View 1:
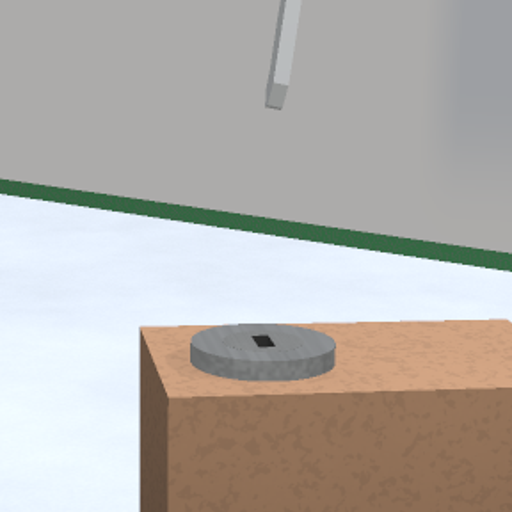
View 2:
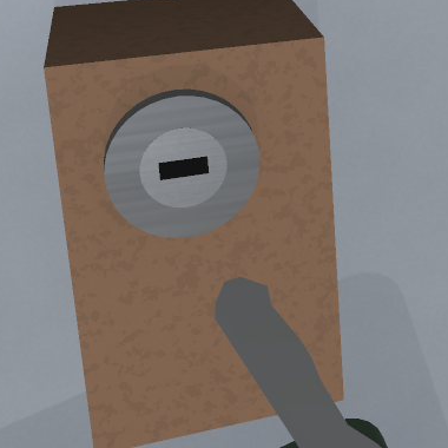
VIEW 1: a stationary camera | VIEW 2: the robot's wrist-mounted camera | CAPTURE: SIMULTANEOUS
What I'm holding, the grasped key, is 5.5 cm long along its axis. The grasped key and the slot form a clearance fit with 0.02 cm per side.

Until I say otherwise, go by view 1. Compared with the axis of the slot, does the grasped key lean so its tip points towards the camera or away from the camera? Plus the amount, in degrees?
Towards, 17 deg
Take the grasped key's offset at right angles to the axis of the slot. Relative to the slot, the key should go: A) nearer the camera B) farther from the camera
A
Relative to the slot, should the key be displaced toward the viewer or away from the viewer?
Toward the viewer
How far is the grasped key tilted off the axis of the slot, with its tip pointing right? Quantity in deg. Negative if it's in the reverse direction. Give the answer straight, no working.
-7
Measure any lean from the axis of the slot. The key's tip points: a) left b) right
a
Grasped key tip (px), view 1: (273, 107)
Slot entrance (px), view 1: (263, 341)
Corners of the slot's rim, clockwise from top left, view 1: (250, 335), (268, 335), (276, 347), (258, 347)
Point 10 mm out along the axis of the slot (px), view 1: (264, 278)
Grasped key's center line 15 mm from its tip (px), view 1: (289, 8)
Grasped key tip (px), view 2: (232, 287)
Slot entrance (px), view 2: (183, 168)
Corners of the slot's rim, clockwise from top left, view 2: (158, 162), (207, 155), (209, 173), (160, 180)
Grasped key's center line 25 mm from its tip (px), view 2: (334, 432)
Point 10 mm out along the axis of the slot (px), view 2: (189, 194)
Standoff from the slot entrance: 35.6 mm
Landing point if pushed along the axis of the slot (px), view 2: (202, 173)
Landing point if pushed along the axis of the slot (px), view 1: (268, 337)
